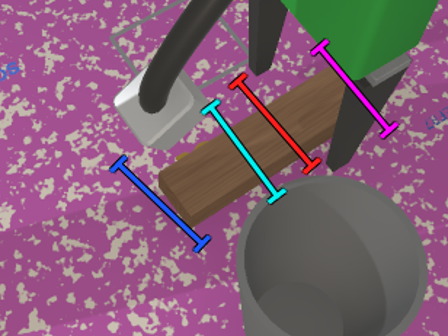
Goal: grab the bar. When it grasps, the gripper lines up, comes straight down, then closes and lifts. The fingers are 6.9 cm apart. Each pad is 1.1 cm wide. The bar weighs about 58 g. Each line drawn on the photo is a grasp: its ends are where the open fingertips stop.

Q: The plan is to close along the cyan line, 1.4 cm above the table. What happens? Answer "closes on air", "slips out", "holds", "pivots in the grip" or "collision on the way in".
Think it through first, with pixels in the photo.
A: Open fingertips: [210, 106] and [276, 196]
Way in: clear.
The fingers overlap it by 0.7 cm from their tips.
Width at the pads: 3.2 cm
Once gripped, the pads press on it head-on.
Weight: about 58 g
Center of mass: [273, 138], 2.1 cm horizontally from the middle of where it's gripped
The pads can hold that.
Answer: holds
